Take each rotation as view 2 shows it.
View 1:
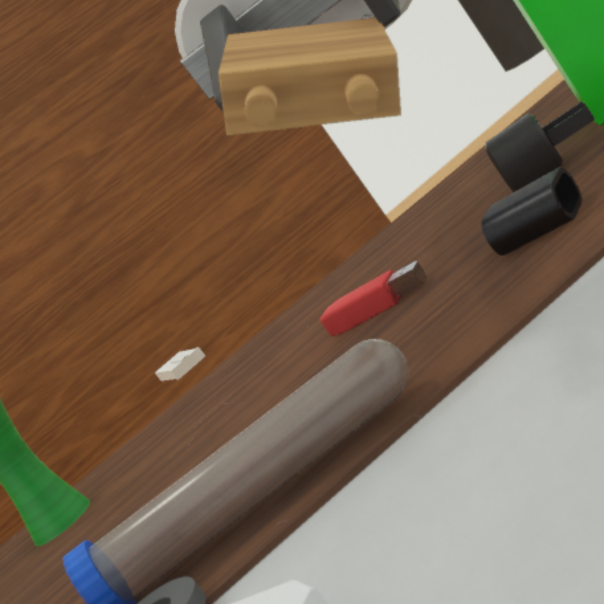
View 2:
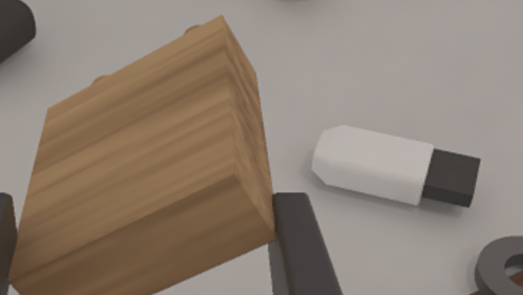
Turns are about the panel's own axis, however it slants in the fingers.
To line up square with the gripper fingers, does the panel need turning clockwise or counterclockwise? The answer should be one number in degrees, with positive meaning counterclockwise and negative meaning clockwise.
-30.1
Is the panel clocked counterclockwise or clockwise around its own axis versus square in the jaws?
Counterclockwise
